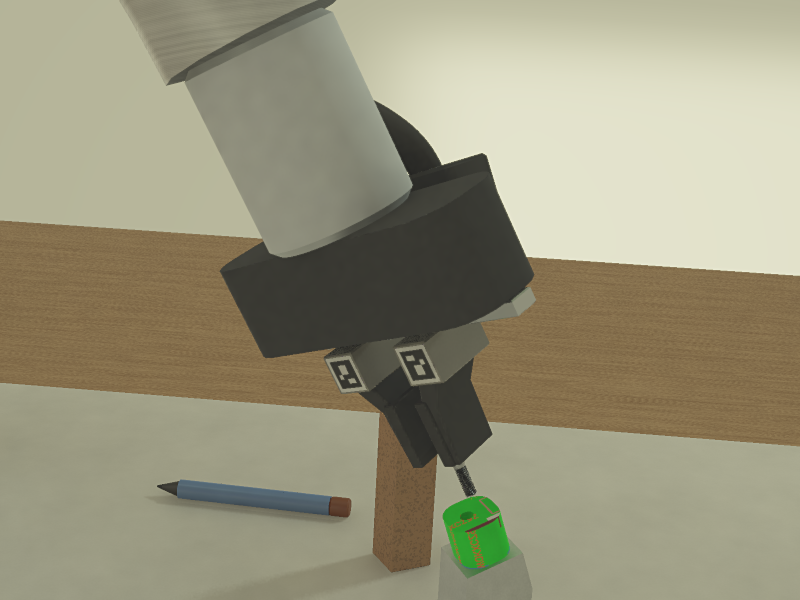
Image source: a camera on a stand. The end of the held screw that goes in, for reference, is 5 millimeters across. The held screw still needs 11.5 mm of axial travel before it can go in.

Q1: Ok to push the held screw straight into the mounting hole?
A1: No. Tilt the held screw's rear end 7° to the right and 14° toward the viewer, pivoting on its leading end. Move the held screw 4.1 mm to the left and 4.5 mm away from the viewer. Then slide it straight in.
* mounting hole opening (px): [466, 515]
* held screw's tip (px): [471, 494]
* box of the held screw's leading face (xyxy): [465, 491, 477, 497]
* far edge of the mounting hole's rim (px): [465, 512]
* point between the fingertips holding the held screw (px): [452, 450]
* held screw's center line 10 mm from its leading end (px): [461, 471]
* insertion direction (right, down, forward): [0.26, 0.90, 0.36]
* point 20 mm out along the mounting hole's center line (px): [454, 473]
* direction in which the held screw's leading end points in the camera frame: [0.38, 0.92, 0.12]
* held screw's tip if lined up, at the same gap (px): [459, 491]
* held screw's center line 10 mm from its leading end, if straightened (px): [465, 473]
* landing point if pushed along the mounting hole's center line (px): [478, 518]
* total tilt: 16°
